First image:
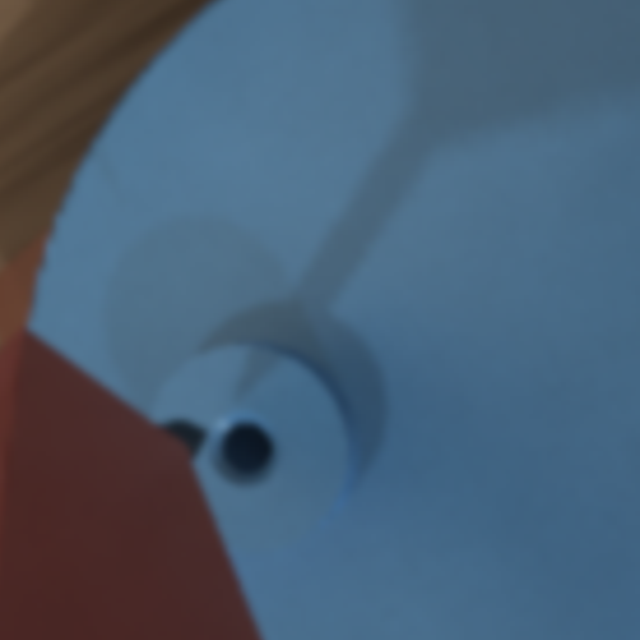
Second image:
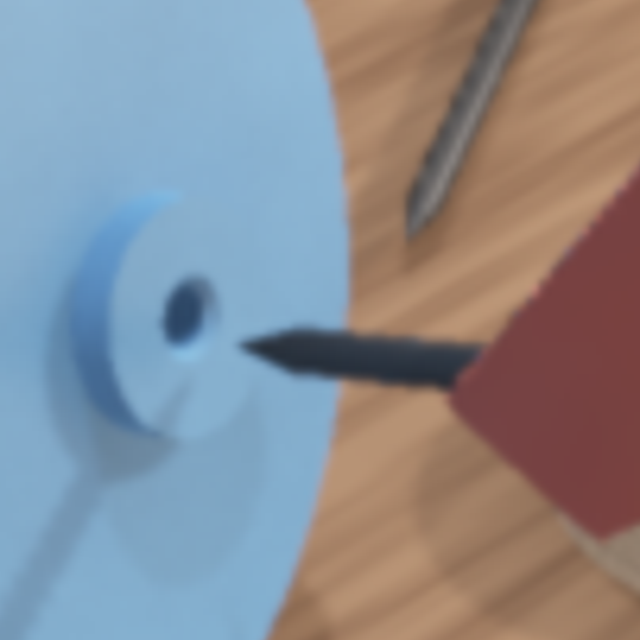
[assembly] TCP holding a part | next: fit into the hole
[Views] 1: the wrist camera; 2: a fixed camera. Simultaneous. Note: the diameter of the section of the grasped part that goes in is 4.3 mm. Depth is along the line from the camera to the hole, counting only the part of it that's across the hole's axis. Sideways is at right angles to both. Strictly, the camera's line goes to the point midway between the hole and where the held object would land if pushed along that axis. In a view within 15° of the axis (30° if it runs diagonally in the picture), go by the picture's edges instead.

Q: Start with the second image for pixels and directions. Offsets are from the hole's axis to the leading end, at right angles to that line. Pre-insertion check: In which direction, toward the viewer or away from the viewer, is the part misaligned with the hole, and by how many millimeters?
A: Away from the viewer, 3 mm
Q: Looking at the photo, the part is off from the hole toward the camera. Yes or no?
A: No
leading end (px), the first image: (205, 432)
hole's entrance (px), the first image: (243, 449)
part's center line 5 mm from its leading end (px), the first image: (186, 438)
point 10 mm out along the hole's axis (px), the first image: (209, 462)
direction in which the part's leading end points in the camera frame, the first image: [0.48, -0.06, 0.88]
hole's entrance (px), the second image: (192, 317)
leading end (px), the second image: (240, 345)
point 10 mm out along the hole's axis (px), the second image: (282, 326)
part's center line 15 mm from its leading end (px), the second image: (379, 359)
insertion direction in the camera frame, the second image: [-0.67, -0.10, 0.73]
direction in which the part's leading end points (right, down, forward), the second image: [-0.67, -0.10, 0.73]
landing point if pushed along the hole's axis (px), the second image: (210, 342)
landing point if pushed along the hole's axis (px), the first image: (216, 428)
